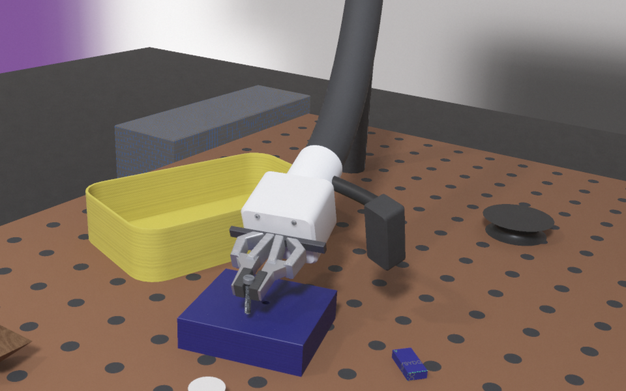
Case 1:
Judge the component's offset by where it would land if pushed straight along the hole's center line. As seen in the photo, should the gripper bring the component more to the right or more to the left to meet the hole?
It should bring it more to the right.
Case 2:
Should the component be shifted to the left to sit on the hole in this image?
No
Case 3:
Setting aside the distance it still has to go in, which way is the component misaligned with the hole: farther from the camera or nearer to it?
Nearer
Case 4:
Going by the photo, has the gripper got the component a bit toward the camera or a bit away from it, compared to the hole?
A bit toward the camera, 32.2 mm.
